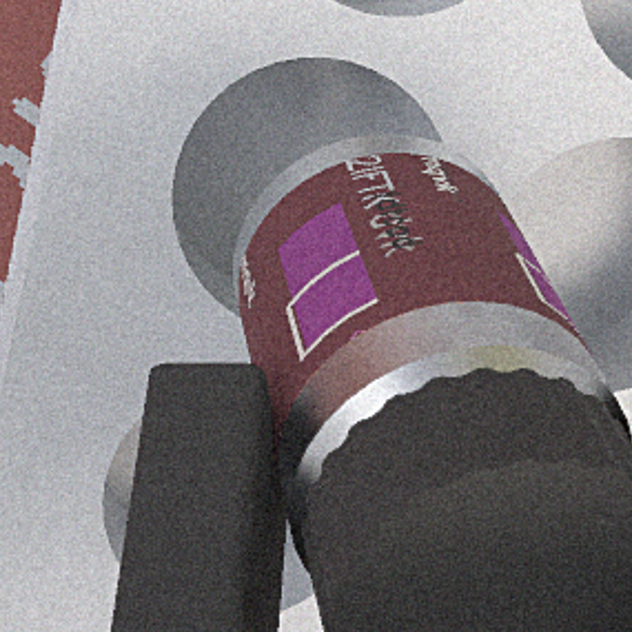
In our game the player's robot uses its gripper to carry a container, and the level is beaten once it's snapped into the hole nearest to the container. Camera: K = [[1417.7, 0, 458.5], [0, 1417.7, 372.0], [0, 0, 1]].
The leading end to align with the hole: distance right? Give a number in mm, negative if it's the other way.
-4

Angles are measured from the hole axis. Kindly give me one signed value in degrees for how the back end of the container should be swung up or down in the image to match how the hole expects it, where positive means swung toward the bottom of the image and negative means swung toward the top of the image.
-16°

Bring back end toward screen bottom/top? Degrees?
Toward screen top, 16°

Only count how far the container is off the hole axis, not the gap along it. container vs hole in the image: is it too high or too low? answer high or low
low

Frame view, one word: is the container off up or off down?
down

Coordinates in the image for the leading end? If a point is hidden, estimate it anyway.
(371, 254)

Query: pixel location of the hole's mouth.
(315, 200)

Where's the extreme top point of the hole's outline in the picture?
(310, 57)

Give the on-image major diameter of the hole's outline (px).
282

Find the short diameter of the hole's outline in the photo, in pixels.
274

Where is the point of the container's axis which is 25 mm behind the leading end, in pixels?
(422, 383)

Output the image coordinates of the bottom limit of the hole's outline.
(320, 335)

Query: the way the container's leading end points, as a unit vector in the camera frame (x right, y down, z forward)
[-0.24, -0.56, 0.79]

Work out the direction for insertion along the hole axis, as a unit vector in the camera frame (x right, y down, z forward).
[-0.25, -0.32, 0.92]

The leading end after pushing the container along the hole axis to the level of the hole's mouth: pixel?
(354, 233)
